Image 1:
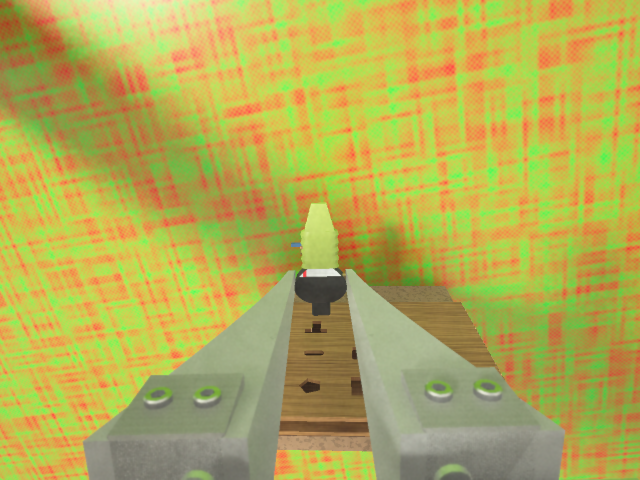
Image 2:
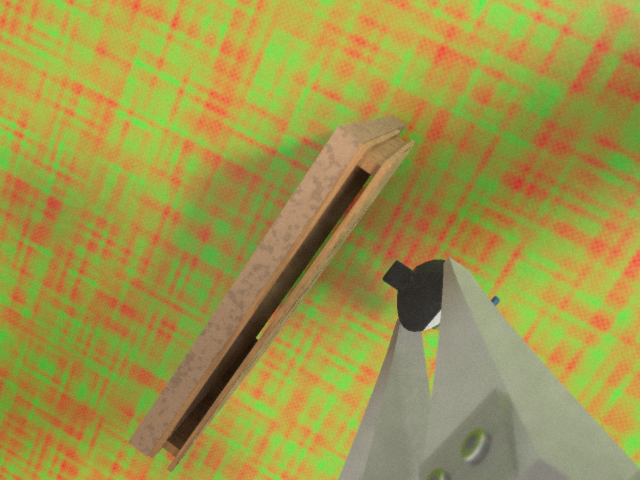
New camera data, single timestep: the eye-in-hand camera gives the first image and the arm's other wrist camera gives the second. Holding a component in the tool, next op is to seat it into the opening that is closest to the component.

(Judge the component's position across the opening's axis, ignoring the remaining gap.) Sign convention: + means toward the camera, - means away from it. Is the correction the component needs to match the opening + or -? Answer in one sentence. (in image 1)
The correction is +.
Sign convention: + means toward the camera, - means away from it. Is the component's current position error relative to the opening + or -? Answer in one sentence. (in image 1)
The error is -.
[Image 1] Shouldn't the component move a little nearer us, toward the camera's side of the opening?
Yes
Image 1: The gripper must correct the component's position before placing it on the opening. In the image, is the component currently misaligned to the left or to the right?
To the right
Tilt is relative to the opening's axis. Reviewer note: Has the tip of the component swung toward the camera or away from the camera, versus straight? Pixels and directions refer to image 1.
The tip has swung 7° toward the camera.
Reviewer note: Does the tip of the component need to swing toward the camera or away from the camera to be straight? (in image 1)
The tip needs to swing 7° away from the camera.
